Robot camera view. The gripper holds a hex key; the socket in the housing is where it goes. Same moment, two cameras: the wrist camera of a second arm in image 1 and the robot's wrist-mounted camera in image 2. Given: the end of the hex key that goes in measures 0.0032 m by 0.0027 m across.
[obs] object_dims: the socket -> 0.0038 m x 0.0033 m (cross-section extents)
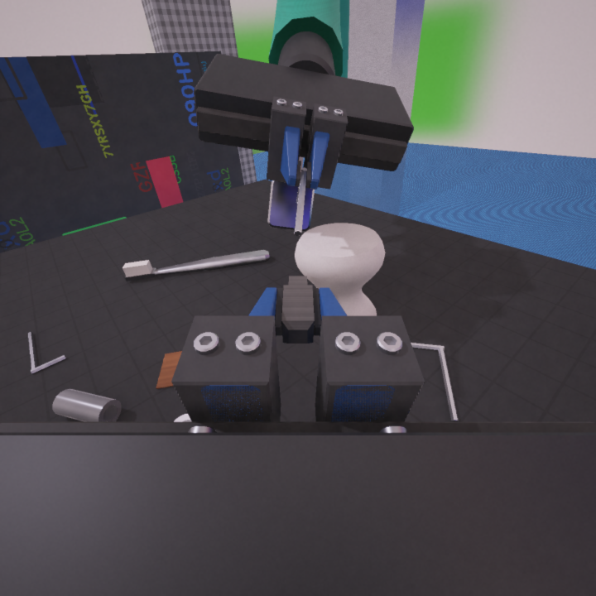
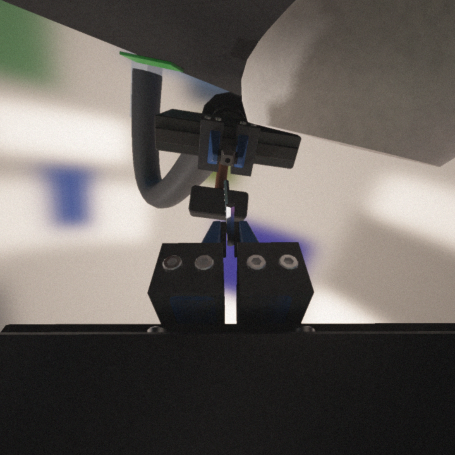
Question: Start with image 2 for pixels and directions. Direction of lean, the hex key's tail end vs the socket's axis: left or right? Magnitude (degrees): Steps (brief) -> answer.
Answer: Tip at [226, 181]
50 mm back along its center line: [230, 243]
If it were straight, that would be at [225, 228]
The difference has a component of 5.7 px right
At about 2.59 px/mm, that's 5.7 / 2.59 = 2.2 mm
Its tail end leans asin(2.2 / 50) = 3° that way, so its tip points left
Final answer: Right, 3°

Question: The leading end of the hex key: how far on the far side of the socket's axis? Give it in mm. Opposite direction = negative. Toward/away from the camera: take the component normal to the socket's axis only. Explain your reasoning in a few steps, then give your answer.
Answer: Image 2: tip at [226, 181], socket at [227, 160]
Image 1: tip at [297, 233], socket at [297, 283]
Let g be the gap along the axis, d the offset away from image 2's camera, and s the offset to the right in image 2
s ≈ -0.7 mm
In image 2 it looks 11.5 mm out along the axis: 0.26 g + 0.97 d + 0.01 s = 11.5
In image 1 it looks 19.7 mm out along the axis: 0.63 g + 0.77 d - 0.1 s = 19.7
Solving: g = 24.8 mm, d = 5.2 mm
Final answer: 5.2

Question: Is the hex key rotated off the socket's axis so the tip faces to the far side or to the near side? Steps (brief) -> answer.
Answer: Tip at [226, 181]
50 mm back along its center line: [230, 243]
If it were straight, that would be at [225, 228]
The difference has a component of 15.2 px to the far side
At about 2.16 px/mm, that's 15.2 / 2.16 = 7.0 mm
Its tail end leans asin(7.0 / 50) = 8° that way, so its tip points to the near side
Final answer: Near side

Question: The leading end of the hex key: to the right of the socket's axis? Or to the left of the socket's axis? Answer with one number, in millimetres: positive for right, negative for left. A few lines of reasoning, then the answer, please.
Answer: Tip at [226, 181], socket at [227, 160]
Gap along the axis ≈ 24.6 mm
Pushed straight in, it lands at [226, 168]
Its miss has a component of 1.0 px left
Scale that way ≈ 1.54 px/mm
Offset = 1.0 / 1.54 = 0.6 mm
Final answer: -0.6

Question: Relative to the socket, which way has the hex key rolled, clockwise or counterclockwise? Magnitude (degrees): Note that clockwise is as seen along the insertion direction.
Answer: Hard to tell from this view: probably between 12° clockwise and 21° counterclockwise. A closer look or another angle would help.
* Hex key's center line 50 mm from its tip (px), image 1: [304, 171]
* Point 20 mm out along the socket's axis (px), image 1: [297, 251]
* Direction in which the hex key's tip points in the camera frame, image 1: [-0.06, 0.76, -0.64]
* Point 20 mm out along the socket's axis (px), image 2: [227, 170]
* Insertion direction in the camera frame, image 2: [0.00, -0.52, 0.85]
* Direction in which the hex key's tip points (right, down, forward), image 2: [-0.04, -0.64, 0.77]
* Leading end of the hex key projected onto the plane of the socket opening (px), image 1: [297, 271]
